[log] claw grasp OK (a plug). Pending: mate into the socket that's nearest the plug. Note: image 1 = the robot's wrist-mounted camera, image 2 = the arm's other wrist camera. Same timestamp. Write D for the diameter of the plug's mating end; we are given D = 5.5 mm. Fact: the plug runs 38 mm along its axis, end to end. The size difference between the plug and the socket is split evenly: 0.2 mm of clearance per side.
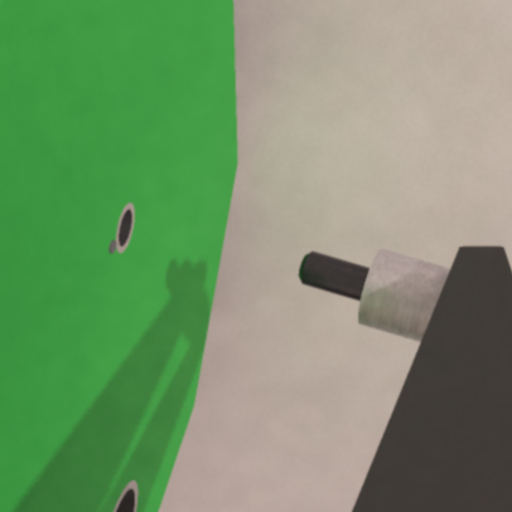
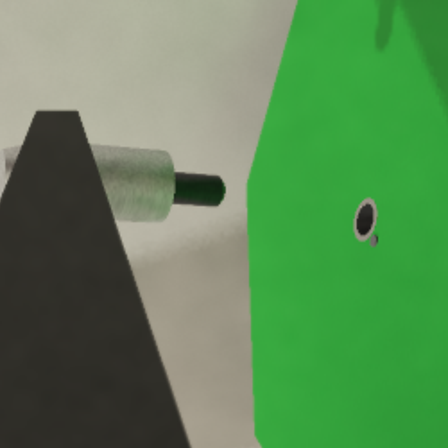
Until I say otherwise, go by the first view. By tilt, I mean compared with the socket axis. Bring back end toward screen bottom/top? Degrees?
Toward screen top, 4°

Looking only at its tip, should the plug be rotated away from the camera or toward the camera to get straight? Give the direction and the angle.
Toward the camera, 8°

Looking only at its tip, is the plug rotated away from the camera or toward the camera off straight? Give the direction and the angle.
Away from the camera, 8°
